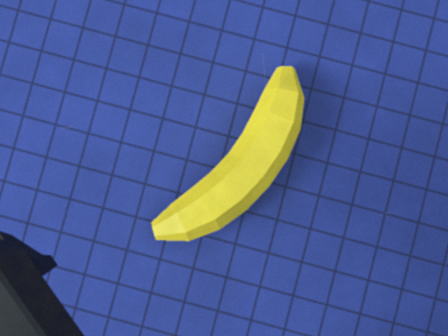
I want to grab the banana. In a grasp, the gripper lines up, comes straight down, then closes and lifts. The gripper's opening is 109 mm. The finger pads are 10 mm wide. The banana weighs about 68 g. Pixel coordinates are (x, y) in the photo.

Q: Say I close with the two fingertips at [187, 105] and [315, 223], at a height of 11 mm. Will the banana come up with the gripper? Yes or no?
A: Yes
